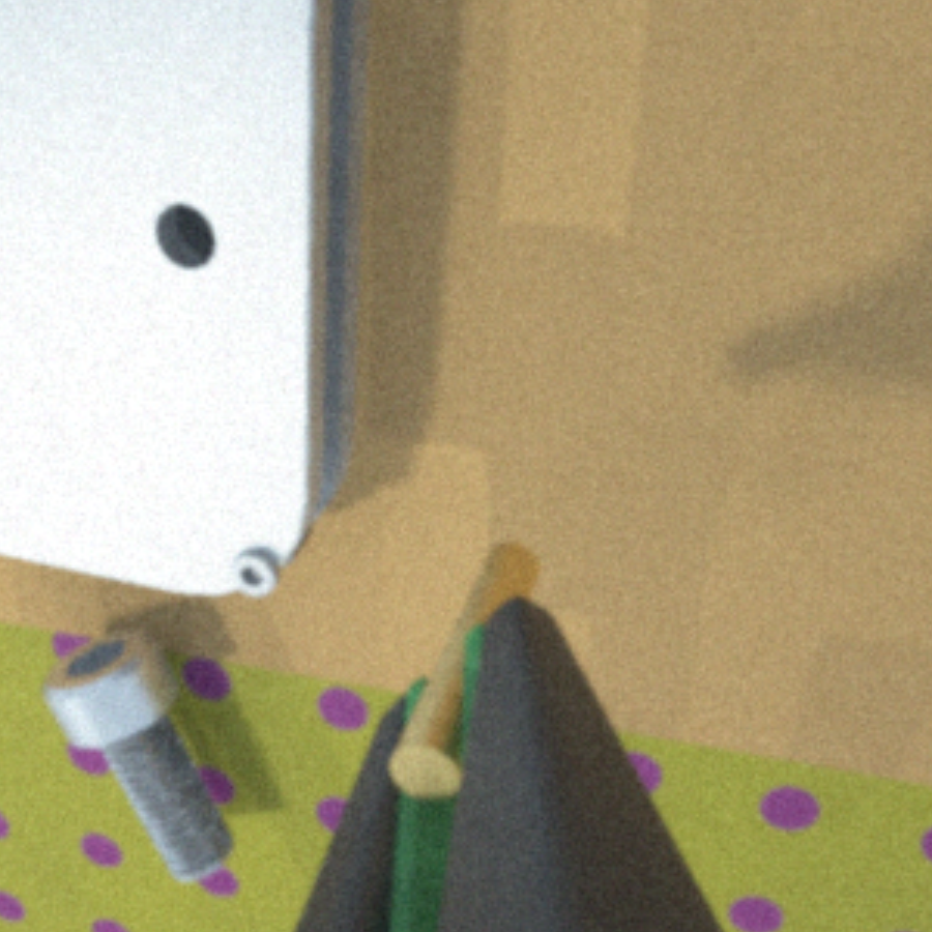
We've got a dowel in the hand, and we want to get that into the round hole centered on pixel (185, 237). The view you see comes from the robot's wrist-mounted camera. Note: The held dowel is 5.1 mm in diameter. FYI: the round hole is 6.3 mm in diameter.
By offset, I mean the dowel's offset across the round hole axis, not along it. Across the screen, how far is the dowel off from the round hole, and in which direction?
34.0 mm to the right
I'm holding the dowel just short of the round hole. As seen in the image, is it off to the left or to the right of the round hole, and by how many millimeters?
To the right, 34.0 mm
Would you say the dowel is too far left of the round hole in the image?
No
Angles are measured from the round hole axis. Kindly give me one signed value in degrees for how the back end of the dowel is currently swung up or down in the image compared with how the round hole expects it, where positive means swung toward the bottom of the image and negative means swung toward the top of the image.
+2°
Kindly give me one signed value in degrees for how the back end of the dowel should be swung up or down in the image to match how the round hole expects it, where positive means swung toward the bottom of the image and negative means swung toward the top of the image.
-2°
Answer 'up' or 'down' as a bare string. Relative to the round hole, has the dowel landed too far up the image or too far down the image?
down
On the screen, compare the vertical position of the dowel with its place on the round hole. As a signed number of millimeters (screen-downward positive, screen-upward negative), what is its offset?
+24.4 mm
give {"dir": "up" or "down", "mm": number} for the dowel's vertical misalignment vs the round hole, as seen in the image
{"dir": "down", "mm": 24.4}
